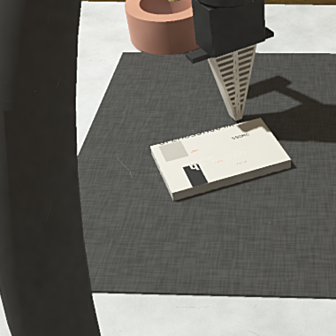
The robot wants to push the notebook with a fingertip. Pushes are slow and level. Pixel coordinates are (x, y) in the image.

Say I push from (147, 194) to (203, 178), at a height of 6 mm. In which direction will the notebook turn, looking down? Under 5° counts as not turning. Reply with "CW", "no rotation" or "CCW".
CCW
